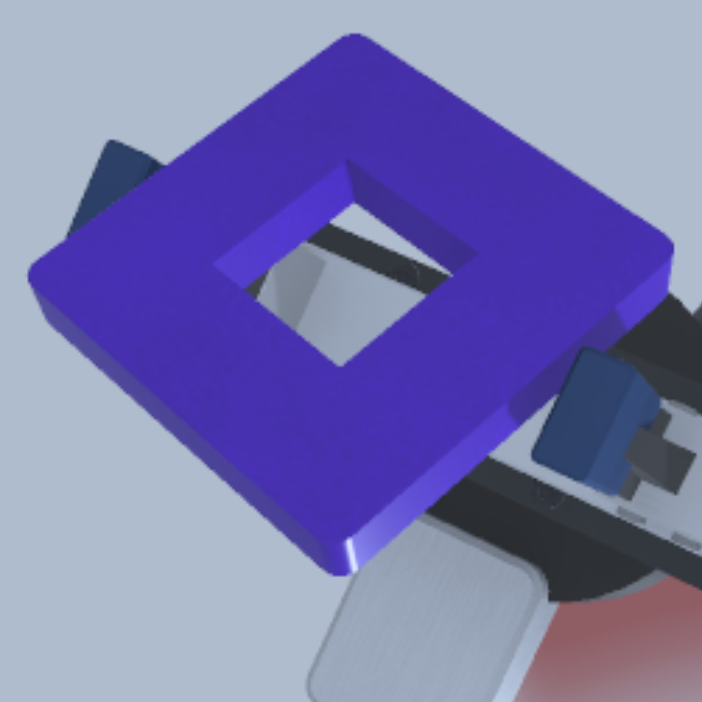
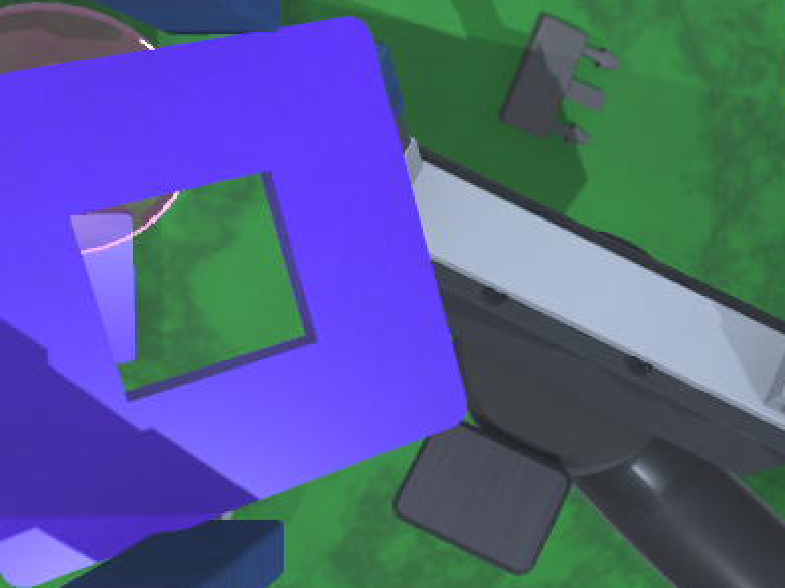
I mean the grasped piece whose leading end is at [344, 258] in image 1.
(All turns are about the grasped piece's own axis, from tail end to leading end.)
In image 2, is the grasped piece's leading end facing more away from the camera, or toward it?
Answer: Away

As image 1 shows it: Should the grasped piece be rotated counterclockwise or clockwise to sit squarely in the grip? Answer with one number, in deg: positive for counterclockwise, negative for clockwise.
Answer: 15
